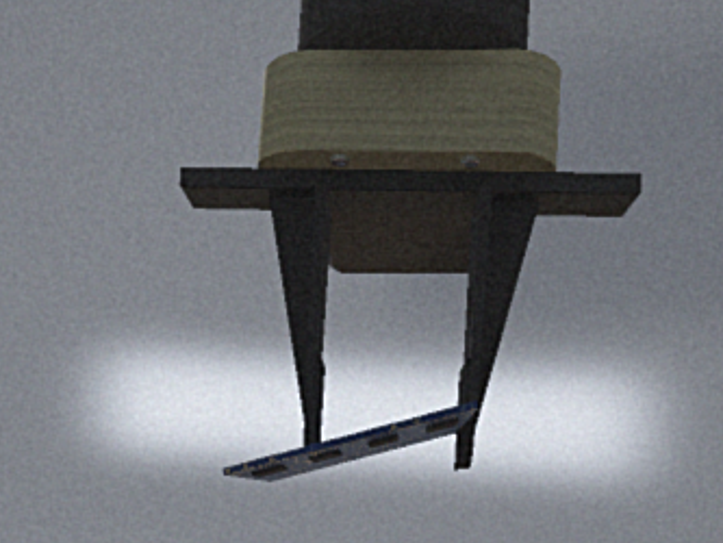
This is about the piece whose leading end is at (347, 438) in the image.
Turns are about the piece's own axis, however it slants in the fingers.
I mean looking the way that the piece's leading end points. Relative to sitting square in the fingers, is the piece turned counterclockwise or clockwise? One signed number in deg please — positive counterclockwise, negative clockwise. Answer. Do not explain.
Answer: -18
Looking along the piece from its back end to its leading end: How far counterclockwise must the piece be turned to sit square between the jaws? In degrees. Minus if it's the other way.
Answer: 18
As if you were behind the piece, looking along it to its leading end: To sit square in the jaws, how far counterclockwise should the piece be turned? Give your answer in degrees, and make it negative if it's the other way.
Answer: 18
